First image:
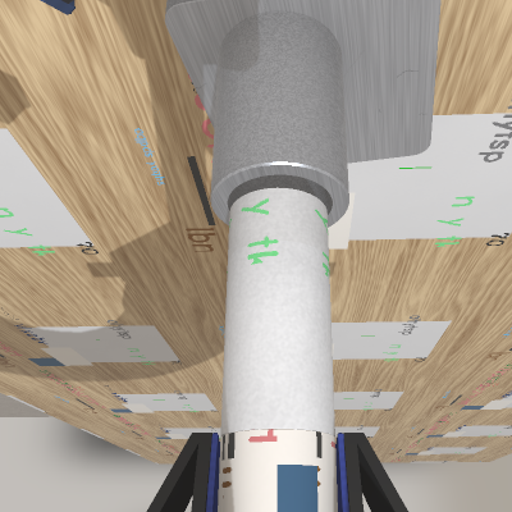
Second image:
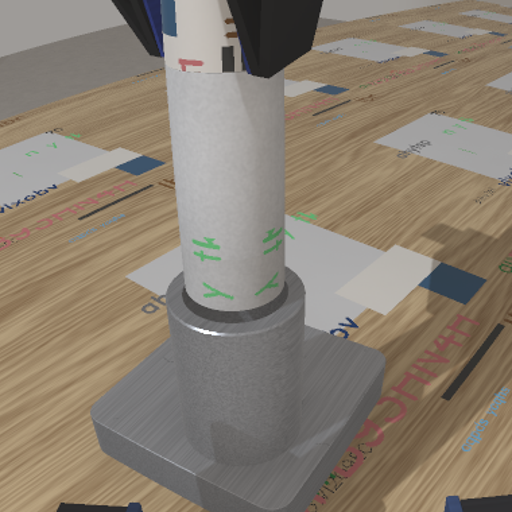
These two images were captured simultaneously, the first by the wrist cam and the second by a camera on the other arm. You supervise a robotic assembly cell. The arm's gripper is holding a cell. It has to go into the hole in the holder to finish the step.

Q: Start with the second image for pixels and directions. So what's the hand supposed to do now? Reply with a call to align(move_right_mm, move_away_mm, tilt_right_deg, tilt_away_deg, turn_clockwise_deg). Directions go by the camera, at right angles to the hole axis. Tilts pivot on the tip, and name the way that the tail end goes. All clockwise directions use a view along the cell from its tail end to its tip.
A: align(0.0, 0.4, 0, 0, 0)
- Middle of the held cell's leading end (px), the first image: [278, 214]
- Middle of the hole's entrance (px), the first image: [280, 205]
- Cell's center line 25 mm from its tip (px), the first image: [278, 323]
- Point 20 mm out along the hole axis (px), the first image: [279, 290]
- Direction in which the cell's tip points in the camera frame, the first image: [0.00, -0.93, 0.37]
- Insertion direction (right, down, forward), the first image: [0.00, -0.93, 0.37]
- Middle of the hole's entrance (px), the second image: [235, 290]
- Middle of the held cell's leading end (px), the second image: [234, 283]
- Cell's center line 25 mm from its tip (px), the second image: [229, 174]
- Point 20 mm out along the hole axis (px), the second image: [231, 206]
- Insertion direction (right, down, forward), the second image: [0.02, 0.83, 0.56]
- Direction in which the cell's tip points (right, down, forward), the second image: [0.02, 0.83, 0.56]
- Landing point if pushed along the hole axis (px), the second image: [235, 291]
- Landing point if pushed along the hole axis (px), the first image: [278, 205]
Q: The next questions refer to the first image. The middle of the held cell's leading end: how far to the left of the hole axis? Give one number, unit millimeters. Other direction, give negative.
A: 0
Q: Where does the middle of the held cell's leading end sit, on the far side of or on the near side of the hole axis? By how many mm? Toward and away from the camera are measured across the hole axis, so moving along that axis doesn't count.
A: 0 mm
